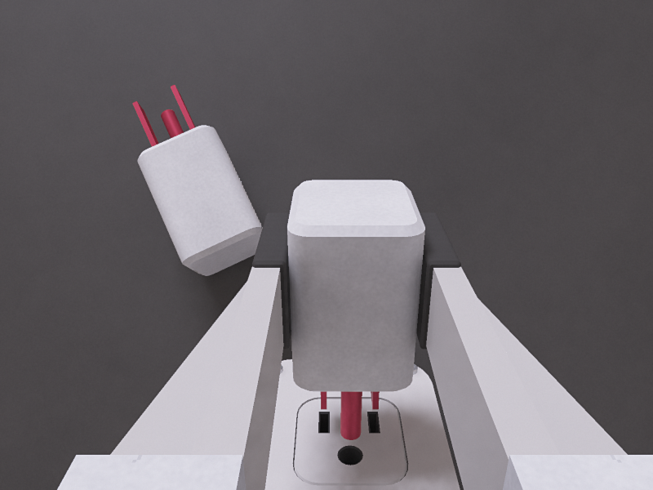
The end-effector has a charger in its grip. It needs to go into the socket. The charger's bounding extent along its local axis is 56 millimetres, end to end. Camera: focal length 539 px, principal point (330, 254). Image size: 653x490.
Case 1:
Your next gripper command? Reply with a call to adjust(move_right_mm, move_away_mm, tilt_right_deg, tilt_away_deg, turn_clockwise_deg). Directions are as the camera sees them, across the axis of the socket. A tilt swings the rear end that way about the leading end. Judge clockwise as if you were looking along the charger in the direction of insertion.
adjust(0.0, 0.0, 0, 0, 0)
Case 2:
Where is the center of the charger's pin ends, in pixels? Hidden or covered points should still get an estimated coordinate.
(349, 416)
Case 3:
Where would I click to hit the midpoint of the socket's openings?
(349, 436)
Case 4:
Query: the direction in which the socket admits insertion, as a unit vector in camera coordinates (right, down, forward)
[0.00, 0.90, 0.43]
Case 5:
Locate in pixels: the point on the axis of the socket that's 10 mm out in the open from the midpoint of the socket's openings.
(350, 405)
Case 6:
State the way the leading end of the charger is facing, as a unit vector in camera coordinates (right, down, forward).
[0.00, 0.90, 0.44]
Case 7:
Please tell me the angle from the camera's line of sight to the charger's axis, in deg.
47
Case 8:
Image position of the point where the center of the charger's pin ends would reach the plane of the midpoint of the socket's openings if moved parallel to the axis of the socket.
(349, 437)
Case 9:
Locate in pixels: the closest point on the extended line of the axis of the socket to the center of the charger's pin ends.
(349, 416)
